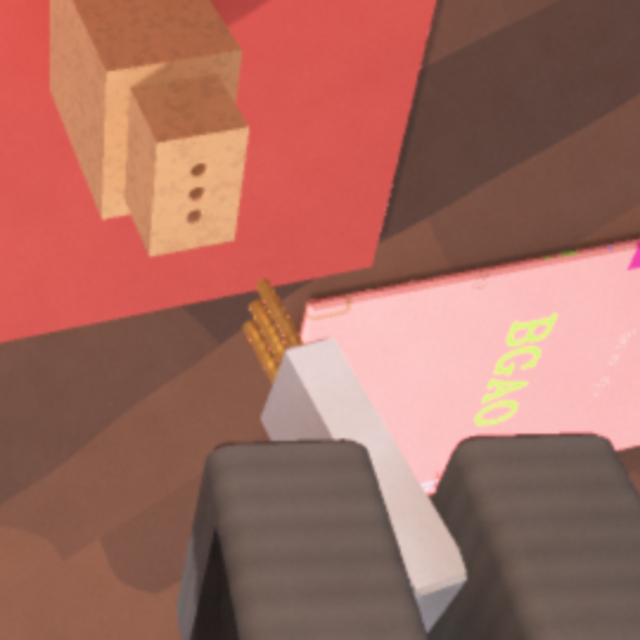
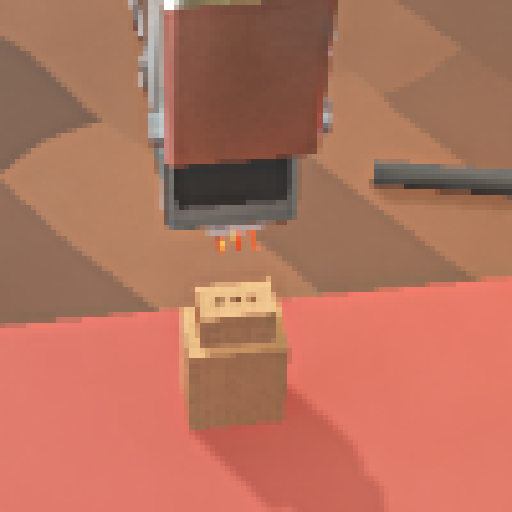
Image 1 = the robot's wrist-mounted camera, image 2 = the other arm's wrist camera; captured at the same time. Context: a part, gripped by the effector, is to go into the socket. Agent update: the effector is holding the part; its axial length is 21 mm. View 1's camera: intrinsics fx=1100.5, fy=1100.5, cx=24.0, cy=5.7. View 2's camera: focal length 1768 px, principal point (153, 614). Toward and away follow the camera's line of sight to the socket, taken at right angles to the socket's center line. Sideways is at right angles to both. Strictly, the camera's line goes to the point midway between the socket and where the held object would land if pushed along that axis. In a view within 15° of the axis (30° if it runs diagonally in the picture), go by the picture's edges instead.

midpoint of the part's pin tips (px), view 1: (255, 304)
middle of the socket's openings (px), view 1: (197, 194)
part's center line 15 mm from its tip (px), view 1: (365, 507)
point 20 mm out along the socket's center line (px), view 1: (307, 408)
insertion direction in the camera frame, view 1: [-0.23, -0.56, 0.80]
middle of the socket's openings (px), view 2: (235, 299)
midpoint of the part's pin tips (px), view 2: (238, 249)
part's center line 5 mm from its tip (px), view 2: (235, 228)
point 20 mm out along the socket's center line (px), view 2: (239, 208)
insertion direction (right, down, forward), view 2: [0.01, 0.55, 0.83]
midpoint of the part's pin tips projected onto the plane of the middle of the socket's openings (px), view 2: (236, 300)
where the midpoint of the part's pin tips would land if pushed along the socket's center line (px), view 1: (198, 193)
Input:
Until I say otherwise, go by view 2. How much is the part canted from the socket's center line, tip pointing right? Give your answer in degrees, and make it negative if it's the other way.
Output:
+6
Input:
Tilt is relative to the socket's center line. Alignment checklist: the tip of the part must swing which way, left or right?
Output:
left
